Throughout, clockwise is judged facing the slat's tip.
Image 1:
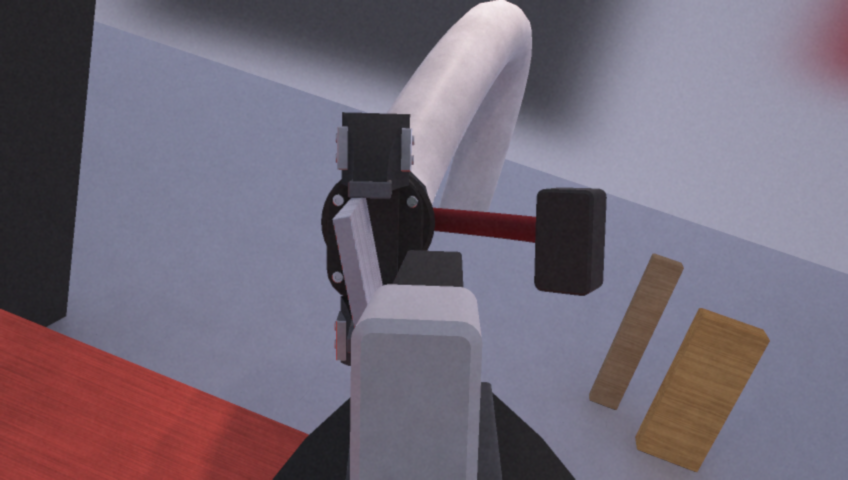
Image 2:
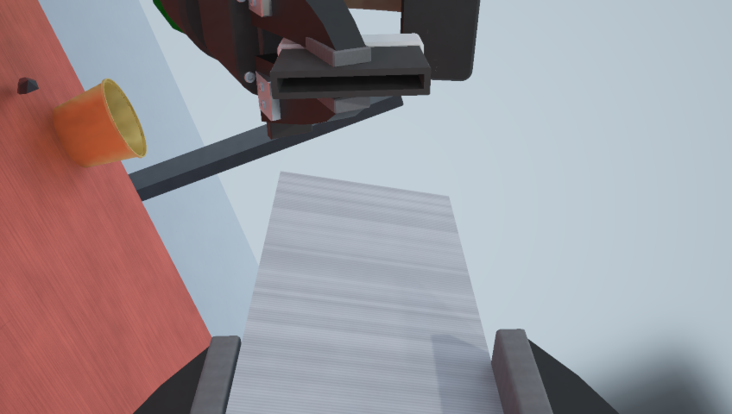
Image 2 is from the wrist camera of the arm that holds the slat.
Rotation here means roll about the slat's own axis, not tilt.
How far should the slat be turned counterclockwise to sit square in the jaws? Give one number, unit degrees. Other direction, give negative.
-12
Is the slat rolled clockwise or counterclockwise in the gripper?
counterclockwise
